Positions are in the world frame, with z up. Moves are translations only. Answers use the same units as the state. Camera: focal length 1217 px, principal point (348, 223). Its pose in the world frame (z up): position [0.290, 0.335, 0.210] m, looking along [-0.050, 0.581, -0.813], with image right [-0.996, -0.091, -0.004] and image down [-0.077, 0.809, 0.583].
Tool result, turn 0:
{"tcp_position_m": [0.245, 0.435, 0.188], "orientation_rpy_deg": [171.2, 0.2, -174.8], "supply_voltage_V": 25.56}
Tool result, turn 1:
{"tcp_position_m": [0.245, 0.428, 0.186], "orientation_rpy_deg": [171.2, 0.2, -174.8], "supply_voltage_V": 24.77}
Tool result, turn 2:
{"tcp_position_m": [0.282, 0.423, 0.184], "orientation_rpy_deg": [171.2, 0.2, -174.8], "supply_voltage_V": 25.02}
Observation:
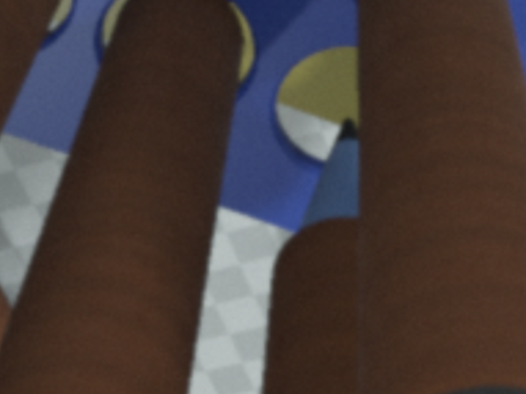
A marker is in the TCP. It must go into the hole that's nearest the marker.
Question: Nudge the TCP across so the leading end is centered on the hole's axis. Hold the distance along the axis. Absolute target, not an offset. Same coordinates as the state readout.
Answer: [0.282, 0.422, 0.184]
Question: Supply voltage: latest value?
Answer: 25.02 V
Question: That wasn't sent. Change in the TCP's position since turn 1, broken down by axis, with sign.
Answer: [0.037, -0.005, -0.002]
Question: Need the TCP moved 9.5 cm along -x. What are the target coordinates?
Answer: [0.187, 0.423, 0.184]
